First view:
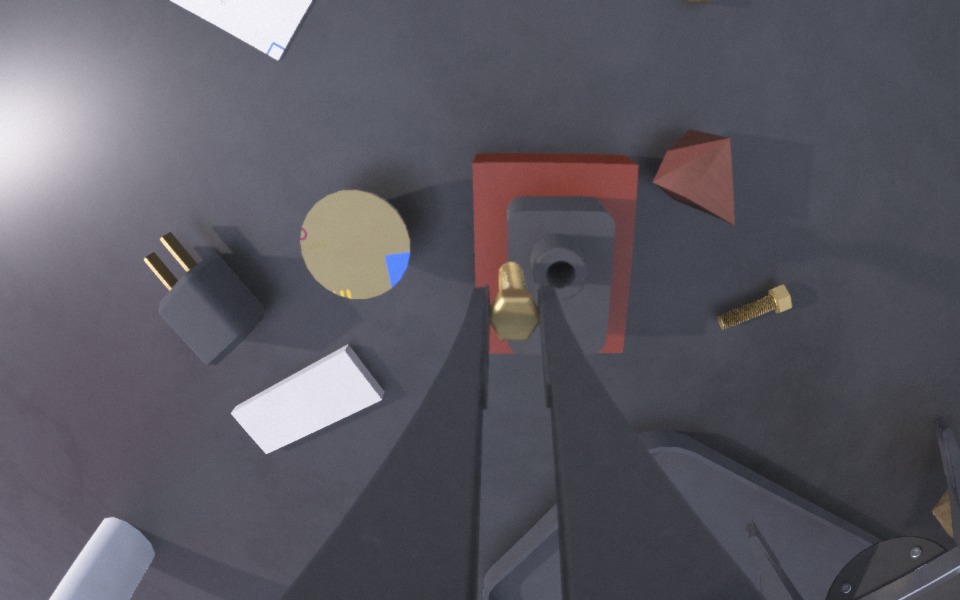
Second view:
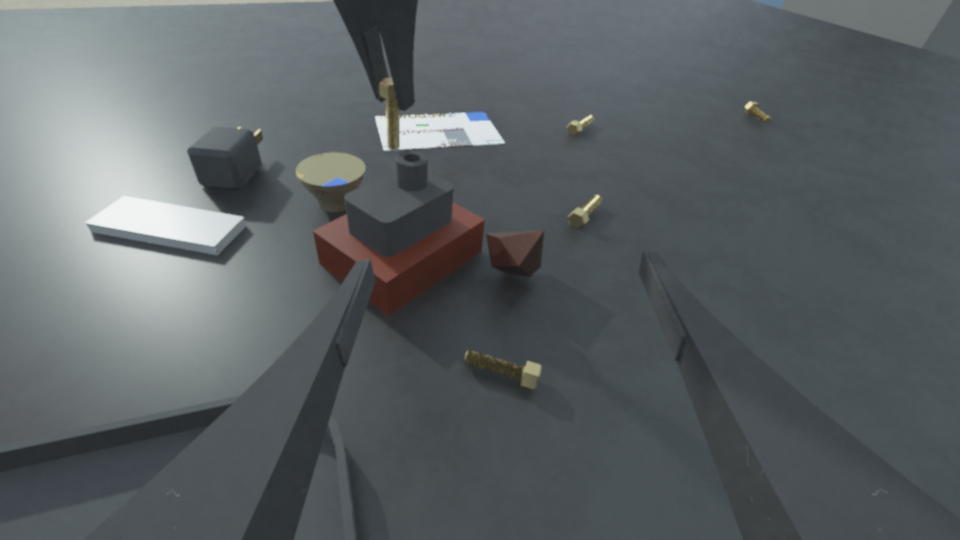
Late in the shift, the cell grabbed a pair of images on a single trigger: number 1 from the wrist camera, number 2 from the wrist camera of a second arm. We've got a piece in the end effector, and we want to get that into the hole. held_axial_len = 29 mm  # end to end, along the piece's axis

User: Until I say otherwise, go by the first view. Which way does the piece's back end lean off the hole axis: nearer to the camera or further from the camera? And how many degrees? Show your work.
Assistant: If it were straight, the piece would be seen about 21° from end-on
It's seen about 19° from end-on
Its back end leans 21 - 19 = 2° nearer to the camera, so its tip points further from the camera
So: nearer, 2°
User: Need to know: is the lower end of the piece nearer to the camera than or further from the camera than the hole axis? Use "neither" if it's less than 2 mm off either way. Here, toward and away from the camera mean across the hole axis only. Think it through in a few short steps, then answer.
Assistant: The first view: tip at (510, 272), hole at (560, 274)
The second view: tip at (393, 147), hole at (411, 157)
Let g be the gap along the axis, d the offset away from the first view's camera, and s the offset to the right in the first view
s ≈ -12.3 mm
In the first view it looks -3.7 mm out along the axis: 0.37 g + 0.92 d + 0.11 s = -3.7
In the second view it looks 4.7 mm out along the axis: 0.88 g - 0.37 d - 0.29 s = 4.7
Solving: g = 0.2 mm, d = -2.6 mm
So: nearer
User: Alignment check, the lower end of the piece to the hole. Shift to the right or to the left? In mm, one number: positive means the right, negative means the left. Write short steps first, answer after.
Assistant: Tip at (510, 272), hole at (560, 274)
Gap along the axis ≈ 0.2 mm
Pushed straight in, it lands at (510, 272)
Its miss has a component of 49.1 px to the left
Scale that way ≈ 3.99 px/mm
Offset = 49.1 / 3.99 = 12.3 mm
So: +12.3
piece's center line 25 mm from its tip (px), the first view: (514, 312)
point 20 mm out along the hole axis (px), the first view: (569, 307)
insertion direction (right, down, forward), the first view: [0.04, -0.40, 0.91]
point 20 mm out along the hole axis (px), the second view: (410, 113)
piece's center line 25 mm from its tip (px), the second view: (392, 91)
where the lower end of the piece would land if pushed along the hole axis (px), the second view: (393, 147)
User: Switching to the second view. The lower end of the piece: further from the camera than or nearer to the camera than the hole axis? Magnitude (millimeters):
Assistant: further, 9.7 mm
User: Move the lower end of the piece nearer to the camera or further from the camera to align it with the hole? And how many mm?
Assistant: nearer, 9.7 mm
